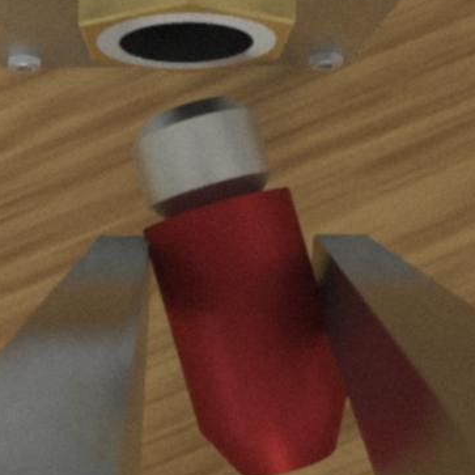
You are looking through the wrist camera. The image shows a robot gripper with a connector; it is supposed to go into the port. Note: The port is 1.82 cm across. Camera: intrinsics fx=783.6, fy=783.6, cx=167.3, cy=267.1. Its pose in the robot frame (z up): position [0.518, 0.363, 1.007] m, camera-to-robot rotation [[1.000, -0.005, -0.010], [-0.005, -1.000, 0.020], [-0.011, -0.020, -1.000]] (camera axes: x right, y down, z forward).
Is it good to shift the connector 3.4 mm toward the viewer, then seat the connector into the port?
No. Tilt the connector's back end 16° to the left, pivoting on its tip. Then make that move, and guide it straight in.

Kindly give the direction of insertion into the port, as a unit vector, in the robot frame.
[0.00, 1.00, 0.00]

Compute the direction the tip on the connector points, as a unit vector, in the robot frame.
[-0.27, 0.96, 0.00]

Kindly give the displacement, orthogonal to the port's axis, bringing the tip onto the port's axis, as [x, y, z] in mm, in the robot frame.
[-0.2, 0.0, 3.4]

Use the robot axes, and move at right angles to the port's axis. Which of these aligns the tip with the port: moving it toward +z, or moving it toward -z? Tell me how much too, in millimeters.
+z, 3.4 mm

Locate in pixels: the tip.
(187, 113)

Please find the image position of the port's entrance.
(186, 43)

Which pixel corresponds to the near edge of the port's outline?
(185, 21)

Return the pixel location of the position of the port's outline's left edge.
(118, 44)

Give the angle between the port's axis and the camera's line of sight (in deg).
73°

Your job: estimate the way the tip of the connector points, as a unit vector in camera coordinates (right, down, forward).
[-0.27, -0.96, 0.03]

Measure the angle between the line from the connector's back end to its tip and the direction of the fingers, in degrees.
69°

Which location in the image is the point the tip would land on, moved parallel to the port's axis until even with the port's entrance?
(187, 51)
